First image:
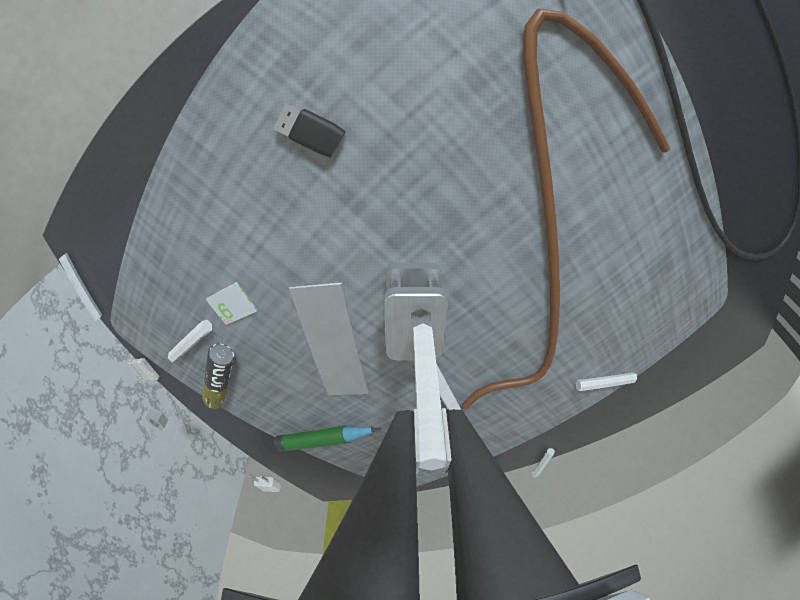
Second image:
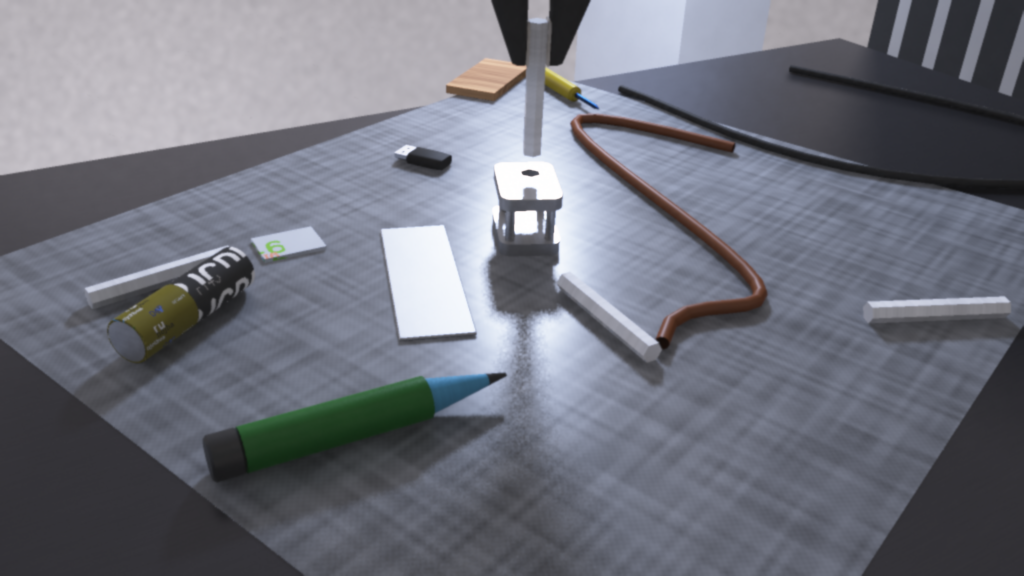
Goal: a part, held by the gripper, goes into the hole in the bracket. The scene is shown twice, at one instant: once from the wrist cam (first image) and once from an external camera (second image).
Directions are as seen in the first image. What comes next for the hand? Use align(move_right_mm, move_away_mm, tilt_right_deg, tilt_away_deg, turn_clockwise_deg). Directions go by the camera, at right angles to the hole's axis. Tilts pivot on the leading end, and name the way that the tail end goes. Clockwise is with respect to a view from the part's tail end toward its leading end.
align(-0.2, 0.0, 0, 0, 0)
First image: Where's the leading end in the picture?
(422, 331)
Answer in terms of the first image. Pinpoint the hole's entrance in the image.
(420, 317)
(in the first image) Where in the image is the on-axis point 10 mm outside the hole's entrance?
(421, 330)
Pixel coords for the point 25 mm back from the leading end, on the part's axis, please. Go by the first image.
(425, 370)
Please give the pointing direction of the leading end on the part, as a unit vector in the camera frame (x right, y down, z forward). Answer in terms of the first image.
[0.00, -0.58, 0.82]
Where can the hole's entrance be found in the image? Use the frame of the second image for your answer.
(530, 173)
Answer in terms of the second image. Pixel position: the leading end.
(531, 153)
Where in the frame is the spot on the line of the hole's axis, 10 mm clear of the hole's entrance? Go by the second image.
(531, 155)
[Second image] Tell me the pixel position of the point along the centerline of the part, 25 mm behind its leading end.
(533, 107)
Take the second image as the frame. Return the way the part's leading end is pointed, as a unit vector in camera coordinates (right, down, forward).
[-0.03, 0.86, 0.51]
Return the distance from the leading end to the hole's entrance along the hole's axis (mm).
11
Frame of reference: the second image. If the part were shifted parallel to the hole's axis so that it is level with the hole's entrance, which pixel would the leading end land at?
(530, 173)
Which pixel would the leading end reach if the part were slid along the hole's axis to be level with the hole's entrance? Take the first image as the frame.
(421, 317)
